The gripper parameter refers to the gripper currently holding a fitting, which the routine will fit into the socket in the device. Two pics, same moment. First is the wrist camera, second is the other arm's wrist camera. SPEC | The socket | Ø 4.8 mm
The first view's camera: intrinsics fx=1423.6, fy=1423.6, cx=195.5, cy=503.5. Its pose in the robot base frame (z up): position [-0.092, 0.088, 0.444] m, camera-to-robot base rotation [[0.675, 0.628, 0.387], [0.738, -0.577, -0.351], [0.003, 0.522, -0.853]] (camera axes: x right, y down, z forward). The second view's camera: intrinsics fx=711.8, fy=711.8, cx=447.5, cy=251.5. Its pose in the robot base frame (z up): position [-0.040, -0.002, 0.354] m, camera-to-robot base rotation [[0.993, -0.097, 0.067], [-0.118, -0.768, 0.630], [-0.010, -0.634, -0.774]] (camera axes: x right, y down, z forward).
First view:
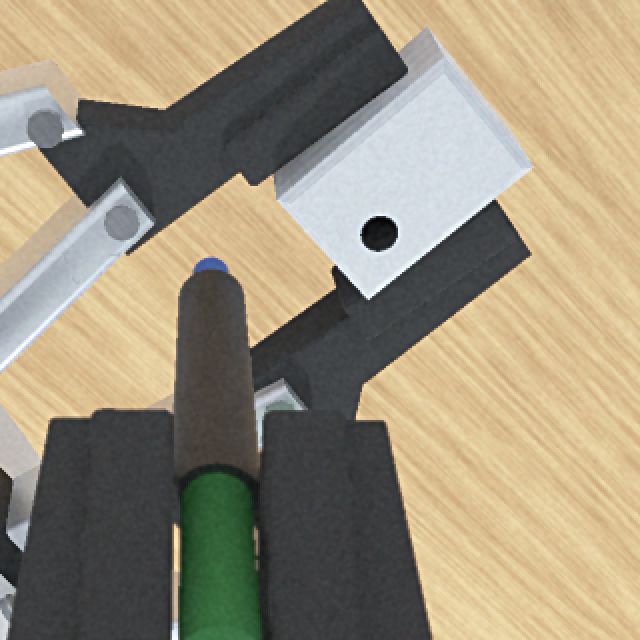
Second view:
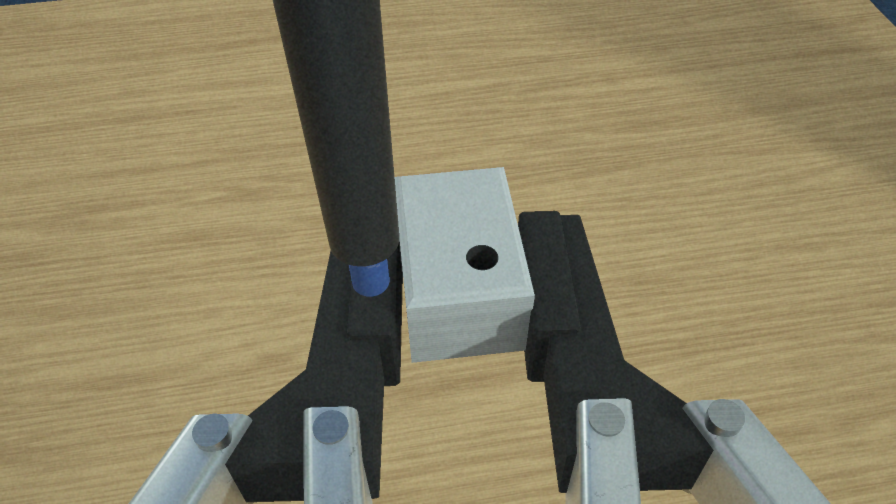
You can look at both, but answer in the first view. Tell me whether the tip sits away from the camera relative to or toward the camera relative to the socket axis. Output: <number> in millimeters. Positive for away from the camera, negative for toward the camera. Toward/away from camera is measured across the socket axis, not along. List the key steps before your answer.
The first view: tip at (210, 273), socket at (379, 233)
The second view: tip at (371, 282), socket at (482, 257)
Let g be the gap along the axis, d the offset away from the first view's camera, and s the offset to the right in the first view
s ≈ -20.8 mm
In the first view it looks -1.7 mm out along the axis: 0.38 g + 0.92 d + 0.14 s = -1.7
In the second view it looks -3.4 mm out along the axis: 0.63 g - 0.28 d + 0.73 s = -3.4
Solving: g = 16.3 mm, d = -5.4 mm
Final answer: -5.4

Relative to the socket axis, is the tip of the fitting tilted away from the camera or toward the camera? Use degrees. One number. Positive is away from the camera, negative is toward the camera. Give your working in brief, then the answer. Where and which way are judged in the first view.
Tip at (210, 273)
50 mm back along its center line: (216, 498)
If it were straight, that would be at (216, 498)
The difference has a component of 0.0 px toward the camera
At about 9.96 px/mm, that's 0.0 / 9.96 = 0.0 mm
Its tail end leans asin(0.0 / 50) = 0° that way
Final answer: 0

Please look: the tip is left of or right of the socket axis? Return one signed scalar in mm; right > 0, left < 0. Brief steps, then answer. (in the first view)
Tip at (210, 273), socket at (379, 233)
Gap along the axis ≈ 16.4 mm
Pushed straight in, it lands at (209, 223)
Its miss has a component of 165.7 px left
Scale that way ≈ 7.98 px/mm
Offset = 165.7 / 7.98 = 20.8 mm
Final answer: -20.8
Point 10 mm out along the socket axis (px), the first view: (388, 264)
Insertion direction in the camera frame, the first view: [0.00, -0.52, 0.85]
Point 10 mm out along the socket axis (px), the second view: (484, 211)
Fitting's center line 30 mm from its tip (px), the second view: (336, 61)
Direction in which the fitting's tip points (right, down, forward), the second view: [0.01, 0.63, 0.78]
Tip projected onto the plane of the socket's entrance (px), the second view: (382, 356)

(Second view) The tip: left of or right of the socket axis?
Left

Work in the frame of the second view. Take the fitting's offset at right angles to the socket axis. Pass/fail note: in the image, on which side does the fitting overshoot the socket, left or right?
Left
